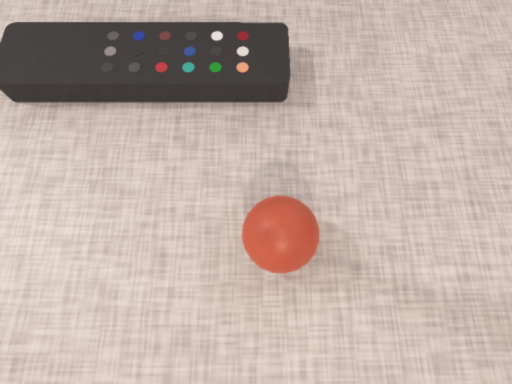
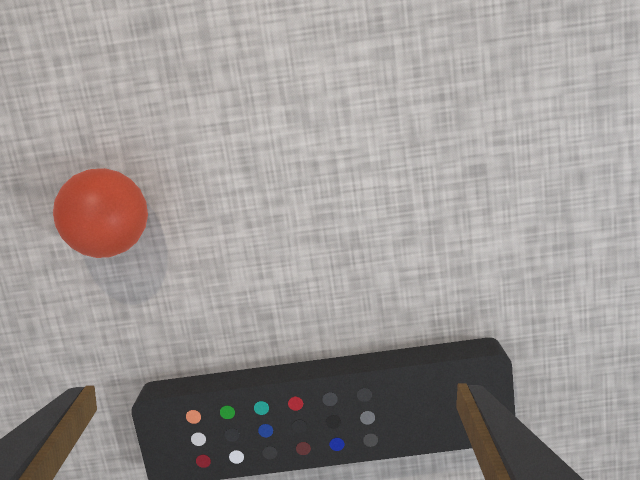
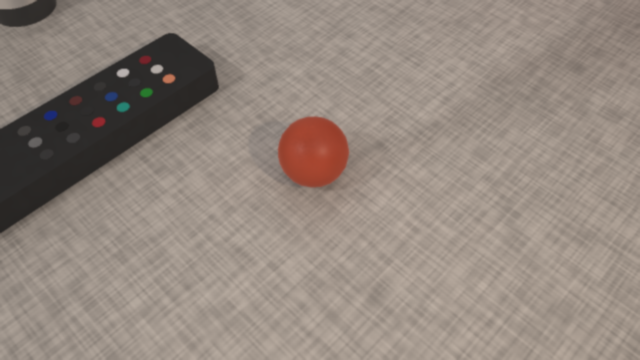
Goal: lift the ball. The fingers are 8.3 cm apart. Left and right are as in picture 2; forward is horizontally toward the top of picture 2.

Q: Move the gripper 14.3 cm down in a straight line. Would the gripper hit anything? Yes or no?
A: No
